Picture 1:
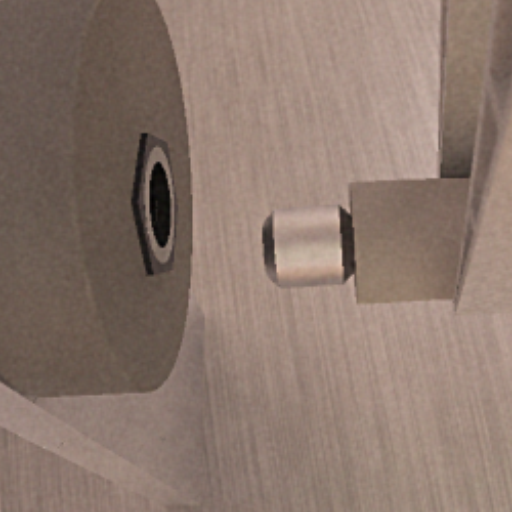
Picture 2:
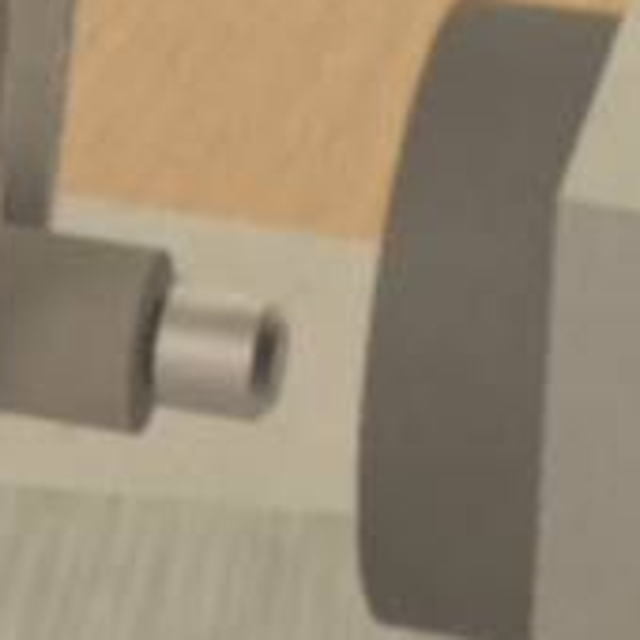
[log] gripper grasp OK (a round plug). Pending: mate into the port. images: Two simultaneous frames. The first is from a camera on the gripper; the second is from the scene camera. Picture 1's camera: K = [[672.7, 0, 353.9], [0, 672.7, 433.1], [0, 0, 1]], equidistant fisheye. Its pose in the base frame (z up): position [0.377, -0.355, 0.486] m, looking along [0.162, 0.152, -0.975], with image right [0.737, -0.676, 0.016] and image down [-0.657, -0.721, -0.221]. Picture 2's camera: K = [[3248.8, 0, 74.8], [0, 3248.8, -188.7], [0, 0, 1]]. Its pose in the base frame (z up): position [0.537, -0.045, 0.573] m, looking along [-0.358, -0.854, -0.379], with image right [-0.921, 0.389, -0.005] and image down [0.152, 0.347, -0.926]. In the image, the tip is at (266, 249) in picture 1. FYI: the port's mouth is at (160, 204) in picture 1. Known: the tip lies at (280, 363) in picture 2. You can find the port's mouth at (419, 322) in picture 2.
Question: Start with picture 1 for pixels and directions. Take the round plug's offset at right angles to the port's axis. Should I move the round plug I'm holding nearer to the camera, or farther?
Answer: I should move it nearer.
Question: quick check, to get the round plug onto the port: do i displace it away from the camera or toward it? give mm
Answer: toward the camera, 6.6 mm
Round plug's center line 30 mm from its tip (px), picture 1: (451, 238)
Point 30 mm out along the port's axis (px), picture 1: (357, 194)
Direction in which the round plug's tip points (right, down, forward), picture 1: [-1.00, 0.07, -0.01]
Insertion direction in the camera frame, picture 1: [-1.00, 0.03, -0.02]
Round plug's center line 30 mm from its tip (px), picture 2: (7, 318)
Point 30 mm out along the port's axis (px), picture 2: (137, 277)
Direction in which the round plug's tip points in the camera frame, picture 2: [0.96, 0.12, -0.25]
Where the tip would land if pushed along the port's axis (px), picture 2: (423, 386)
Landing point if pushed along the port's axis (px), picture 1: (173, 255)
